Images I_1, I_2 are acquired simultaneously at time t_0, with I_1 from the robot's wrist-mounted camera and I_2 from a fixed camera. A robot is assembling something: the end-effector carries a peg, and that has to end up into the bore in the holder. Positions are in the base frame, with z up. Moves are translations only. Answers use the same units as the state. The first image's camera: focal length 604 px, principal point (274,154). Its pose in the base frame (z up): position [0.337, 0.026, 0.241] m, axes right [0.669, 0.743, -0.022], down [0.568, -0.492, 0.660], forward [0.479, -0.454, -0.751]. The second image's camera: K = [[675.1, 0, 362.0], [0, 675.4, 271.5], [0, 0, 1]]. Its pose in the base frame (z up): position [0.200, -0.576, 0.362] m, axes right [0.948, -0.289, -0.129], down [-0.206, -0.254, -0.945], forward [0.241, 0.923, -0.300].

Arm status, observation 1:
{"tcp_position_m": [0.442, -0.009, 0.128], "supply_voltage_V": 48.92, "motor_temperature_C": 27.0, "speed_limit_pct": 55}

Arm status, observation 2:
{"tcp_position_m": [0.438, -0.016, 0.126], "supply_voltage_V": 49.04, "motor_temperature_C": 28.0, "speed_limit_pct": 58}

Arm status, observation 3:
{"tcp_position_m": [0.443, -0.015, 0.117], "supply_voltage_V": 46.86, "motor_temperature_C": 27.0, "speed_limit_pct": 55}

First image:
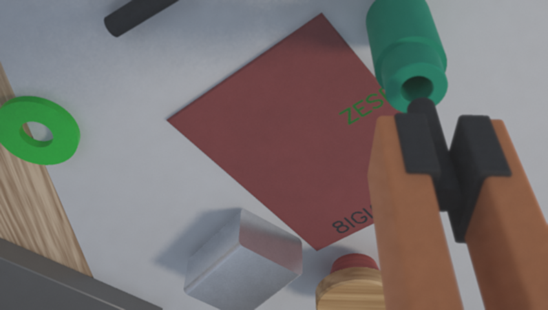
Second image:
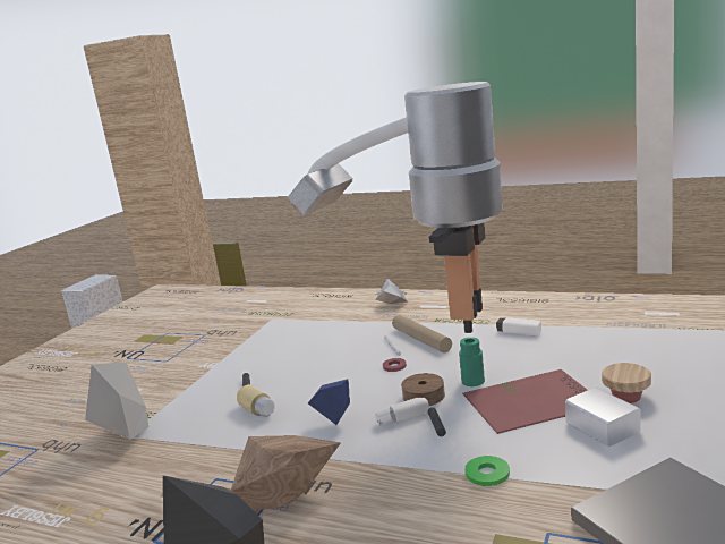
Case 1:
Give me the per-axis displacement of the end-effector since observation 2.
[0.005, 0.001, -0.009]

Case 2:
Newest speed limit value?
55%
